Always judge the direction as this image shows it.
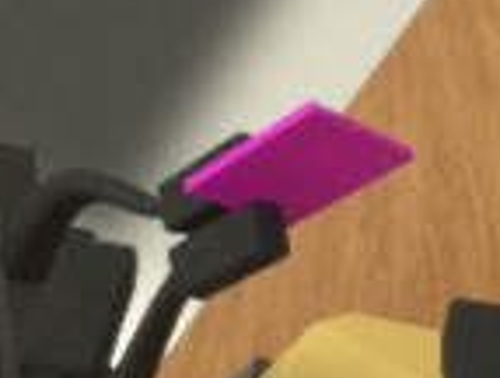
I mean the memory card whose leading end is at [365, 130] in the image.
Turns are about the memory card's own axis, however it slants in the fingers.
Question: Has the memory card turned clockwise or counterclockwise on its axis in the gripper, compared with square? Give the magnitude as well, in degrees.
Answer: 10.1° clockwise

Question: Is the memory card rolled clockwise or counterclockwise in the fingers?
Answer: Clockwise
